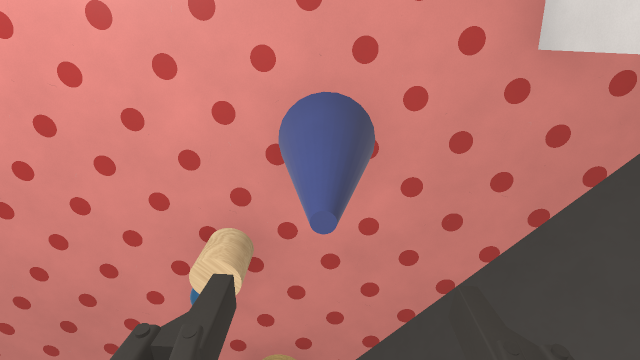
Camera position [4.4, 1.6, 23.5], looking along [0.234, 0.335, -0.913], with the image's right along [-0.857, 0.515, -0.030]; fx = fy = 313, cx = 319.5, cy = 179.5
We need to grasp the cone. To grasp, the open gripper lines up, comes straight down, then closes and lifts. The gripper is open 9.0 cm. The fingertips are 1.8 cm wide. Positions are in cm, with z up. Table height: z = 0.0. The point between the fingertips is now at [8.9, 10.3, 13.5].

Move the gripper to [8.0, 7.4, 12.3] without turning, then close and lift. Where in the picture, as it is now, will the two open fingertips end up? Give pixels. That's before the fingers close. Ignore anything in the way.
[218, 215] and [436, 225]

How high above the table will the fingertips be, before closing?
12.3 cm

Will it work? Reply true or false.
false

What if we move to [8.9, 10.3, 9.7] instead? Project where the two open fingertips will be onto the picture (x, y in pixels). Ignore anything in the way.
[255, 238] and [426, 246]

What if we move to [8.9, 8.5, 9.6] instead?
[236, 212] and [411, 220]

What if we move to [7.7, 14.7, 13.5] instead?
[316, 347] and [515, 357]

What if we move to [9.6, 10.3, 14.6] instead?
[213, 317] and [443, 329]

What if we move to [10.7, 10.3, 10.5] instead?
[223, 261] and [396, 270]

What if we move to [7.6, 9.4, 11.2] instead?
[259, 232] and [453, 241]

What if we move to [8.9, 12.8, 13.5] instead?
[270, 330] and [474, 340]
